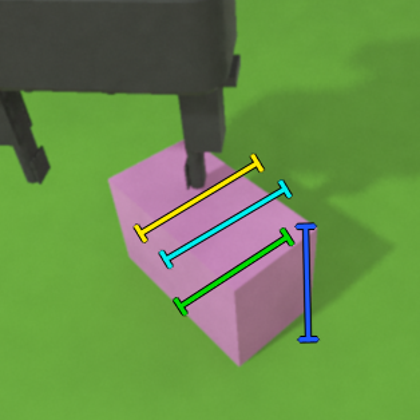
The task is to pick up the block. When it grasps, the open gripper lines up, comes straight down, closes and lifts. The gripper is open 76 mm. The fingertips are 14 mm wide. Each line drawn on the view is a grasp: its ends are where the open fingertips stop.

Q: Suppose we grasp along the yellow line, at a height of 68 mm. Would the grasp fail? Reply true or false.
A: true
